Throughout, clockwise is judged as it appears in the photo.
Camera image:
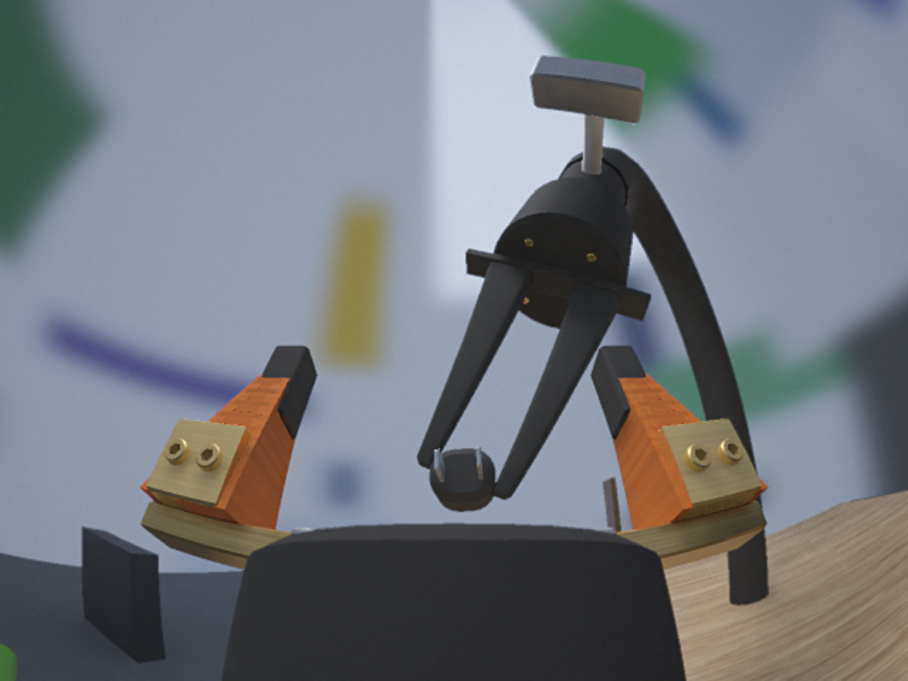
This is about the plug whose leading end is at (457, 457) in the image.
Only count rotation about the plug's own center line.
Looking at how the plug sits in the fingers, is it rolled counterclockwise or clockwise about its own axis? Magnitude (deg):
counterclockwise, 27°
